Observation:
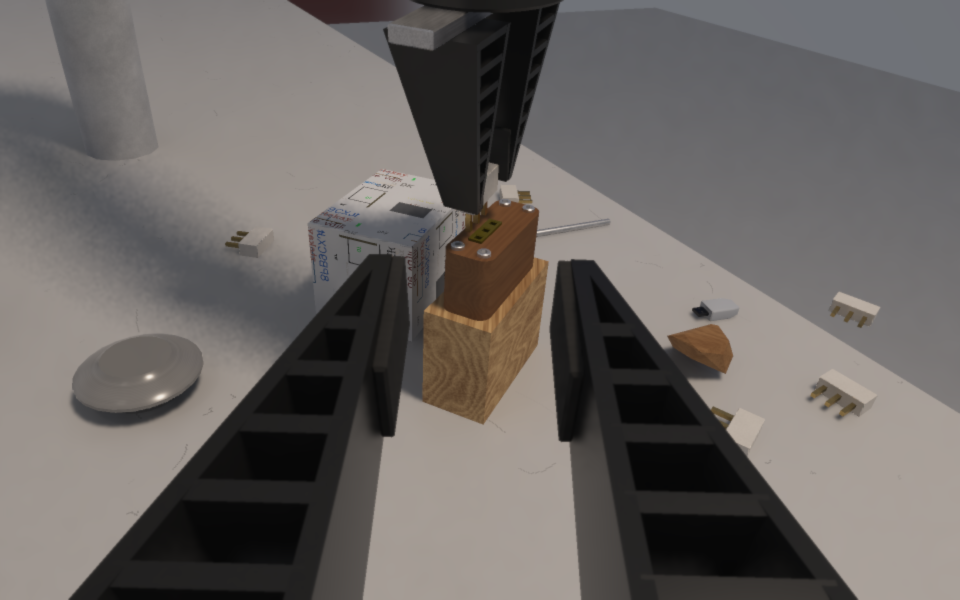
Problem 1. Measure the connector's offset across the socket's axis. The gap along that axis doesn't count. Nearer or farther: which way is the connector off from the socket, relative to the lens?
Farther

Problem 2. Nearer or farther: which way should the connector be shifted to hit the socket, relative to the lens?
Nearer

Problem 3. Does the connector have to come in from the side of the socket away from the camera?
Yes

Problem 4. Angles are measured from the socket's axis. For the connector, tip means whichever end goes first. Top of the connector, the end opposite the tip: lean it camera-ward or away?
Away

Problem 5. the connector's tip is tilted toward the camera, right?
no

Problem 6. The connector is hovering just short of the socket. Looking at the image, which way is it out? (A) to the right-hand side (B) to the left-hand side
B

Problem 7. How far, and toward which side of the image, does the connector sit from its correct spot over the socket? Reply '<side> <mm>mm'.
left 4.4mm
